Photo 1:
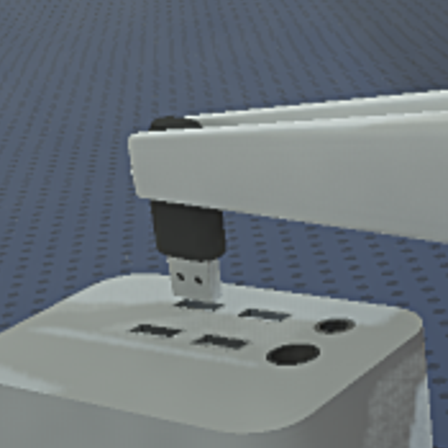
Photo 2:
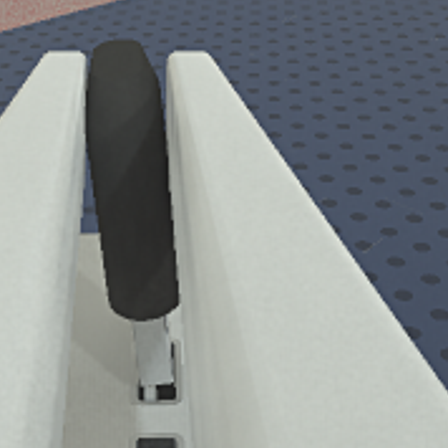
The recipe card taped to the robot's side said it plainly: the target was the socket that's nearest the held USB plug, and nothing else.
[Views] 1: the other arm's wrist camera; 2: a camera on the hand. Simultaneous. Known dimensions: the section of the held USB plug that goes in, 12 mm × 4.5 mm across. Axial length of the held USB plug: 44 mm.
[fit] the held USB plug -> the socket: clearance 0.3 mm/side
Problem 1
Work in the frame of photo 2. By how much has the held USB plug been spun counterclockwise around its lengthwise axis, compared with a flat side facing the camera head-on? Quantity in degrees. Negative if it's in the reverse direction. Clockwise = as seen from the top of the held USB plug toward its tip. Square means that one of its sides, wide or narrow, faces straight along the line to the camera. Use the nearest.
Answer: -3
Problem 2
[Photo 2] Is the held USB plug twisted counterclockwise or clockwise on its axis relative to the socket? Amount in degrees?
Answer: counterclockwise, 2°
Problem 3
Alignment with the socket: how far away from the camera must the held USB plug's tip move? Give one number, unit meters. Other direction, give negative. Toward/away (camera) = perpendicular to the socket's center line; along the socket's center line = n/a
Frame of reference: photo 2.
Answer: 0.000
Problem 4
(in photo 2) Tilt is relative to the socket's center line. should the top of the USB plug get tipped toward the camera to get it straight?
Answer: no
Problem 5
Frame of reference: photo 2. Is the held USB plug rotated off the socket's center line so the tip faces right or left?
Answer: right
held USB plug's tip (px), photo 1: (197, 295)
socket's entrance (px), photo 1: (198, 305)
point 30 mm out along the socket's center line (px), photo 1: (181, 186)
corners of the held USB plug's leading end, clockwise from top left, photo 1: (172, 295), (183, 287), (223, 296), (212, 304)
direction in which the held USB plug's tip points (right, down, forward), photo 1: [0.09, 0.89, 0.44]
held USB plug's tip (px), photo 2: (155, 354)
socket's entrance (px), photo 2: (156, 370)
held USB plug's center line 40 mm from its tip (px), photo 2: (121, 89)
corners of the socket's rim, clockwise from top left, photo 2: (139, 342), (174, 342), (175, 400), (137, 401)
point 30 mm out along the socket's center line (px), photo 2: (149, 166)
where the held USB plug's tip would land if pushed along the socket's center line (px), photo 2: (155, 371)
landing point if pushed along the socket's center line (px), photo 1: (199, 305)
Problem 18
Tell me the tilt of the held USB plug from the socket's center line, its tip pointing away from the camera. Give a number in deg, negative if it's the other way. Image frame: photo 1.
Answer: +6
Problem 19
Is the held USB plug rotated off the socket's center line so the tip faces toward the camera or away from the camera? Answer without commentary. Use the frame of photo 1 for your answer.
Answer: away
